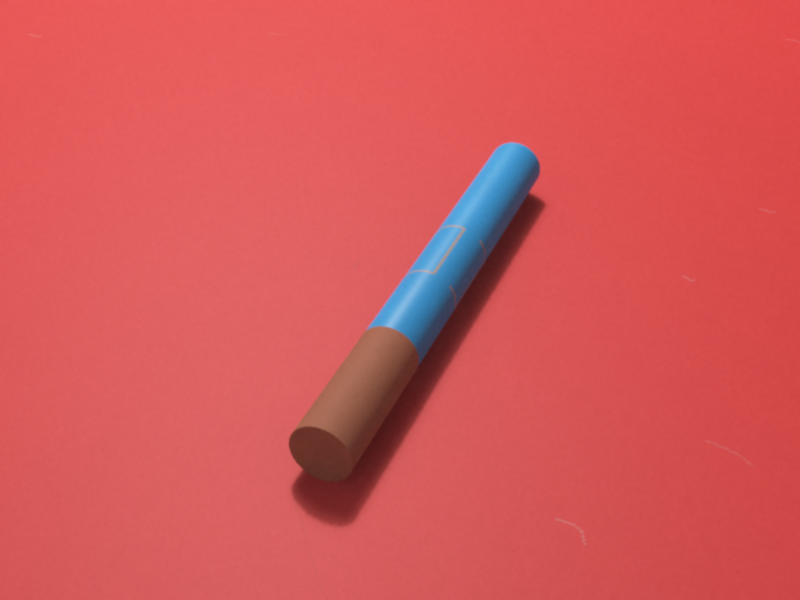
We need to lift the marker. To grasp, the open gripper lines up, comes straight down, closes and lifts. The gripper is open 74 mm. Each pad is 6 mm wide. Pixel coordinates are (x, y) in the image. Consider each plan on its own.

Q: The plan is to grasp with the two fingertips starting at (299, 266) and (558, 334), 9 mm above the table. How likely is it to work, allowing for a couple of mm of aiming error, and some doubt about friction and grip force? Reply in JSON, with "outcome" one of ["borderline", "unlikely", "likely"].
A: {"outcome": "borderline"}

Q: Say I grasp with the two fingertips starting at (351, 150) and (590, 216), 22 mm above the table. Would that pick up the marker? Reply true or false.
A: false

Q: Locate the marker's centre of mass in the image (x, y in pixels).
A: (432, 288)

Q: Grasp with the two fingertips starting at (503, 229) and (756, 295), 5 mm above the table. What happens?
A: A finger hits the marker on the way in.

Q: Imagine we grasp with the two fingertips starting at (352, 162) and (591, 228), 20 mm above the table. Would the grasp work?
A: No.

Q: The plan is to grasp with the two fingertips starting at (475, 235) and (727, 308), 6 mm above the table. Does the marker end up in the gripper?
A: No.
